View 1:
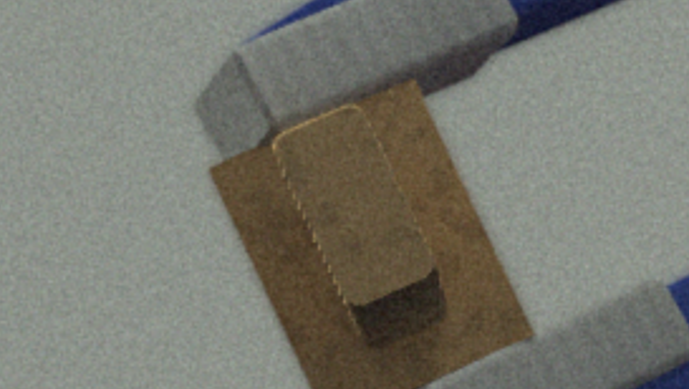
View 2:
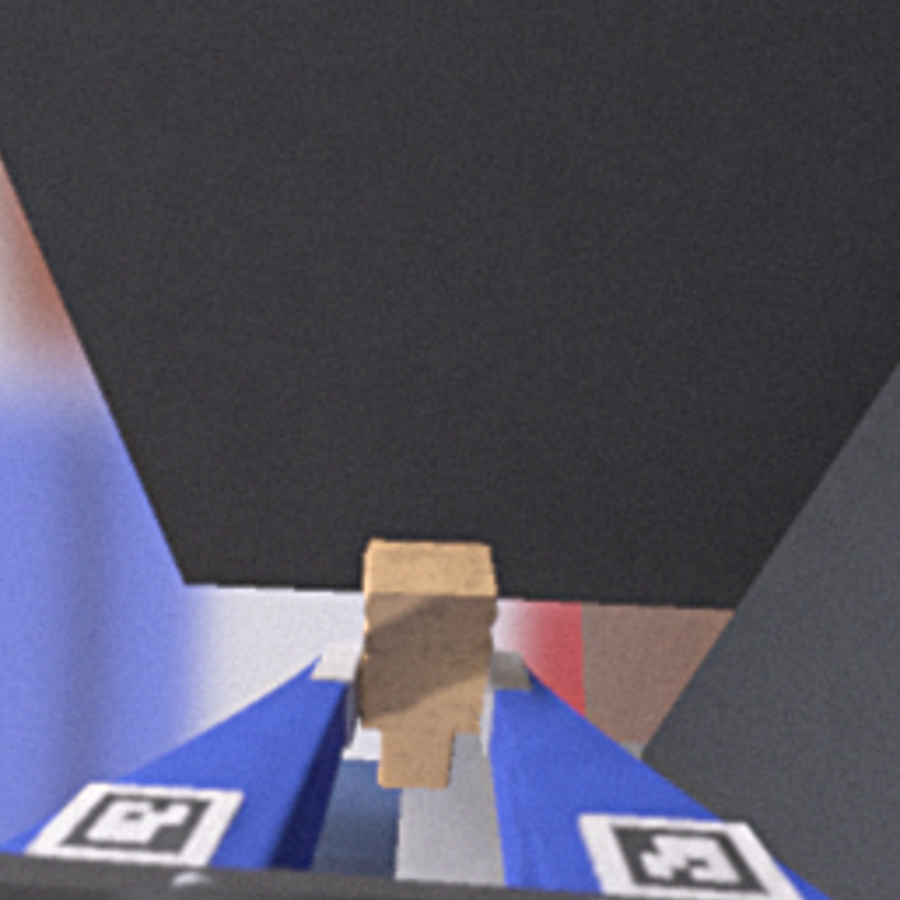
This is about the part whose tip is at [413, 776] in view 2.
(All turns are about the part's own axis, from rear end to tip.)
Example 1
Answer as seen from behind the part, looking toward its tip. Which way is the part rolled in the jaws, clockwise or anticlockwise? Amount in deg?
4° anticlockwise
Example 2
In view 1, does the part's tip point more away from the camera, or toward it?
Toward
